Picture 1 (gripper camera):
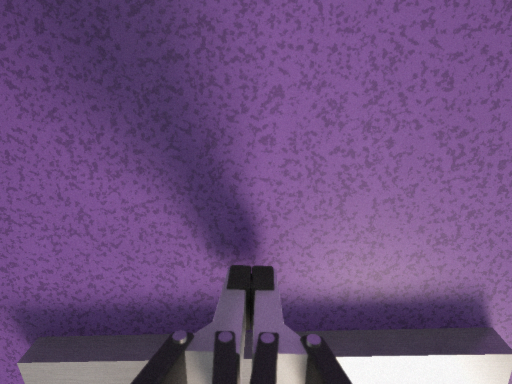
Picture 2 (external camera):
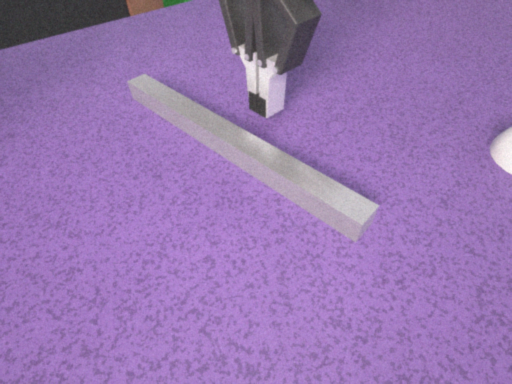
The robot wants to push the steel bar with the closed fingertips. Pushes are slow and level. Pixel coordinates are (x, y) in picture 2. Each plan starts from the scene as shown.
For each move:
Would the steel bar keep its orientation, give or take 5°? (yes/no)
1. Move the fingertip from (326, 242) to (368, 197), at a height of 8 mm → no
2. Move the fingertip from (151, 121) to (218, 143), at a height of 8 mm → yes
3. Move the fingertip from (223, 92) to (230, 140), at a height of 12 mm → yes
